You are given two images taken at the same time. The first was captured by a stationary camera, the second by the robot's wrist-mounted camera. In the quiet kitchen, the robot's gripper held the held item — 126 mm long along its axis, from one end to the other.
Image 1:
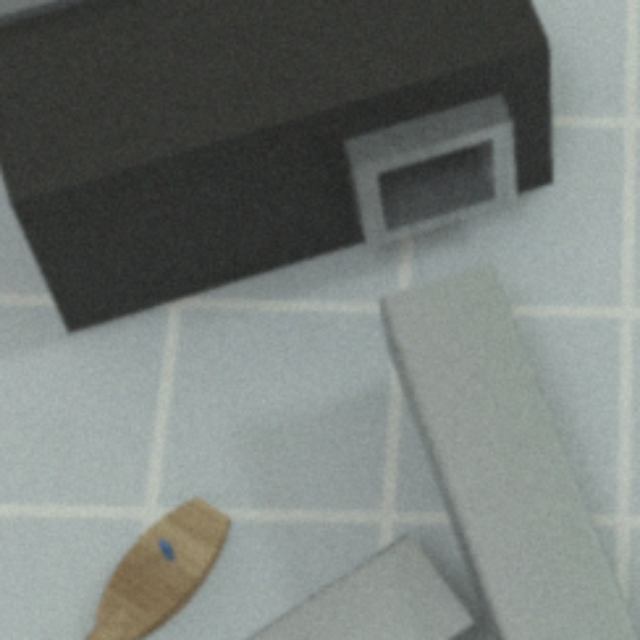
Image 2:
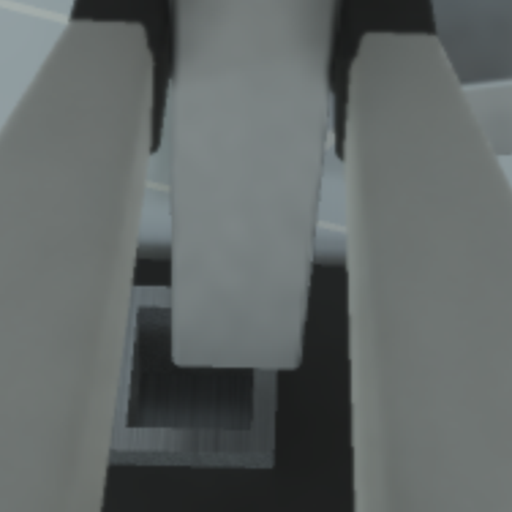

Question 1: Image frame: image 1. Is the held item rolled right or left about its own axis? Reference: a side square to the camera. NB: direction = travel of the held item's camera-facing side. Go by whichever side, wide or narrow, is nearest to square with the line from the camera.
Right
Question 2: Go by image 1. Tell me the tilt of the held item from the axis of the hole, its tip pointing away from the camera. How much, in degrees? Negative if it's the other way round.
0
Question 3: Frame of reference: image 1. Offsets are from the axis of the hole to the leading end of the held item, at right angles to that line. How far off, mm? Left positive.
5.4 mm
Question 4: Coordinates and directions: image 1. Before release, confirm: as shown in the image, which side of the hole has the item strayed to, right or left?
Left
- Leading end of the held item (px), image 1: (439, 306)
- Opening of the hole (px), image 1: (438, 186)
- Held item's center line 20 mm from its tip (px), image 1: (490, 442)
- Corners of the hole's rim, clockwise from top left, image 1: (376, 174), (492, 138), (496, 198), (386, 232)
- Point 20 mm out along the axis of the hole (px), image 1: (488, 314)
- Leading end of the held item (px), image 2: (239, 305)
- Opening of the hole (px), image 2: (193, 366)
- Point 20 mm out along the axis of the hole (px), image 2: (194, 293)
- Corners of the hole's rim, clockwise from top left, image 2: (137, 306), (257, 310), (252, 430), (125, 427)
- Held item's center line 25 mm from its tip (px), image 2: (245, 200)
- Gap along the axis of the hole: 1.67 cm
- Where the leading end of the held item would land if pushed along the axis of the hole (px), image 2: (236, 366)
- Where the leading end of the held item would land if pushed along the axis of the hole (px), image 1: (398, 199)
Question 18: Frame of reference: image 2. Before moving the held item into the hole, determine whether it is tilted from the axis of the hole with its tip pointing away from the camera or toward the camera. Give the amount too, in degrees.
0 degrees
